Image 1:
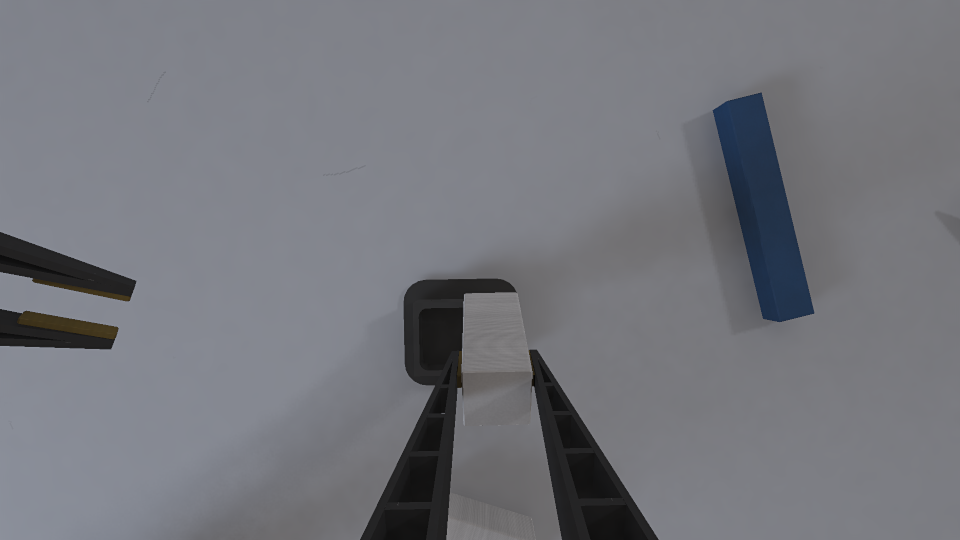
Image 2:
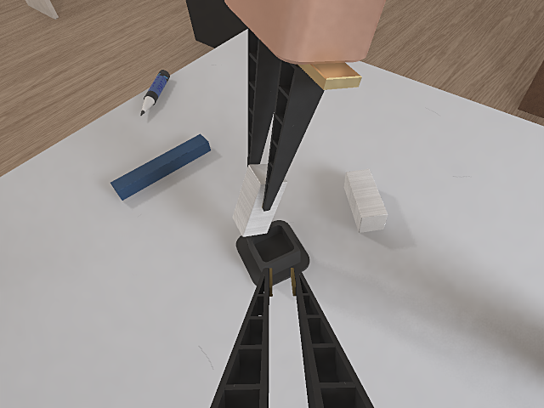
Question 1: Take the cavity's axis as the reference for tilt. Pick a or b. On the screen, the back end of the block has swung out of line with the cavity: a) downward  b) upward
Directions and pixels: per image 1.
a

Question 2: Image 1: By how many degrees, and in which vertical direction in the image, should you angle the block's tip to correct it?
24° down

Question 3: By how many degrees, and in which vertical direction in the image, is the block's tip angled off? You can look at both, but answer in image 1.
24° up

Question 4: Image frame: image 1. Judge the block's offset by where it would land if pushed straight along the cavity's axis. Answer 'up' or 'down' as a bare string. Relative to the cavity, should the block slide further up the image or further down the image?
down

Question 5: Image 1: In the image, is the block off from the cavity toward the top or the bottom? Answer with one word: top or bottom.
top

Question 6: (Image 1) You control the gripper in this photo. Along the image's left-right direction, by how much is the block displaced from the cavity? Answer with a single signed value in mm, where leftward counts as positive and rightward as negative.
-19.2 mm

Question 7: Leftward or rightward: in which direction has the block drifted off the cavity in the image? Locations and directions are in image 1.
Rightward
